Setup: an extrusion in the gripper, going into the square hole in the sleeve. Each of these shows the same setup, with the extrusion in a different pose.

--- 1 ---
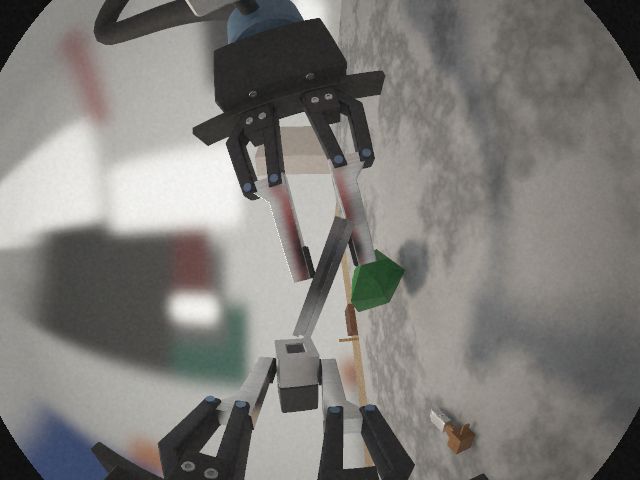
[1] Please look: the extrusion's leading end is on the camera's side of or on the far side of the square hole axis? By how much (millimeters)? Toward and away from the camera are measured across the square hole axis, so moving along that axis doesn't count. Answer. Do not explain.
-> Camera's side, 2.0 mm

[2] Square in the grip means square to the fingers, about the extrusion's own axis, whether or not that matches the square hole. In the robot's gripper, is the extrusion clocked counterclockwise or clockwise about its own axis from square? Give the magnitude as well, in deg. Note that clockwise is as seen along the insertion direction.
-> Clockwise, 4°

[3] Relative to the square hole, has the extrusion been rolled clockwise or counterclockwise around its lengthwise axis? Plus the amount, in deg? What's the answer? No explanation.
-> Clockwise, 18°
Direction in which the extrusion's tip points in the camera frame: [-0.32, 0.93, 0.19]

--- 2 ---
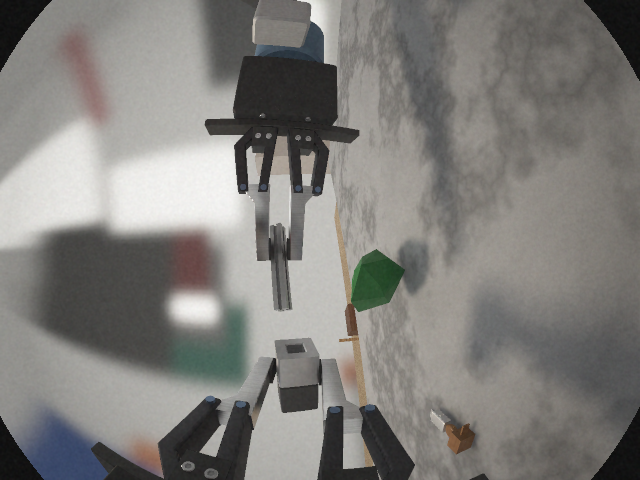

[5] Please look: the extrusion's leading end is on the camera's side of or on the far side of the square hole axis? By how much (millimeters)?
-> Far side, 30.8 mm
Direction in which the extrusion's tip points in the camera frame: [0.13, 0.88, -0.45]
